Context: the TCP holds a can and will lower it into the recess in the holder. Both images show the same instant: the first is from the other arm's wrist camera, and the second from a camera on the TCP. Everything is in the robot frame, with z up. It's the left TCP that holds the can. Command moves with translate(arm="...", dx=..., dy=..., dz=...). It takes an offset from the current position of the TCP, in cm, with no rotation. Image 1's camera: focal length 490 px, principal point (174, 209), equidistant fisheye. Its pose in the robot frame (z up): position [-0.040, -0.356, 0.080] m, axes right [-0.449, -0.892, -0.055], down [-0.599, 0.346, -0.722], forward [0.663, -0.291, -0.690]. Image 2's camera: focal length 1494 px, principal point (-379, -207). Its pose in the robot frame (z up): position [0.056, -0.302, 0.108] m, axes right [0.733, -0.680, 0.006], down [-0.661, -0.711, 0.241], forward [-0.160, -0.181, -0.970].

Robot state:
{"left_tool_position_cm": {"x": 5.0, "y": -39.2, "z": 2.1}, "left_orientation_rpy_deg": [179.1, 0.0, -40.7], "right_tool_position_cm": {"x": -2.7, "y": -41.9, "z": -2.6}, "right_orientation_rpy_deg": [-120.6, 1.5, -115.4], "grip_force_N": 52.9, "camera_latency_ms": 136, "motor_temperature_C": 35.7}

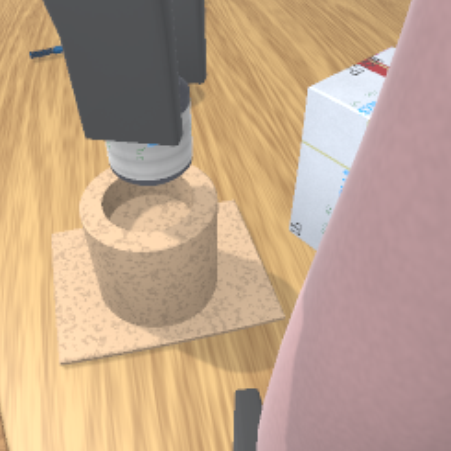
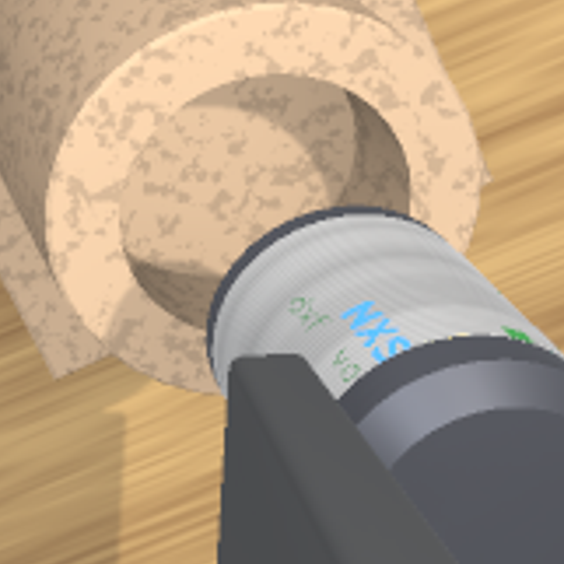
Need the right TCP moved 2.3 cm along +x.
translate(arm="right", dx=2.3, dy=0.0, dz=0.0)
